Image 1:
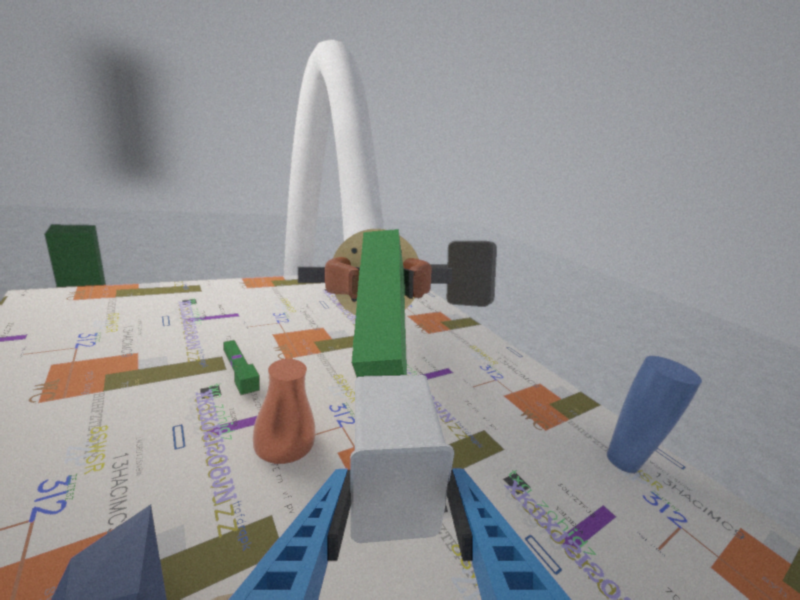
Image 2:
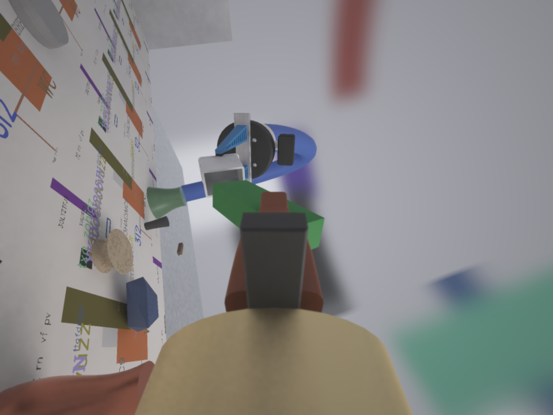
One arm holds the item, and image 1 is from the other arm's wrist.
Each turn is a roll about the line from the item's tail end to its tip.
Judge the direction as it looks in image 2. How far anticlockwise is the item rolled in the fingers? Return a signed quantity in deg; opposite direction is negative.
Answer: -11
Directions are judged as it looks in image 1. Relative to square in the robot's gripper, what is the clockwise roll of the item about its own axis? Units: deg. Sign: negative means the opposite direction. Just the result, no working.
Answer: -11
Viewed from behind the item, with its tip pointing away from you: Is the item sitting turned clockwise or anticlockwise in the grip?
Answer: Clockwise
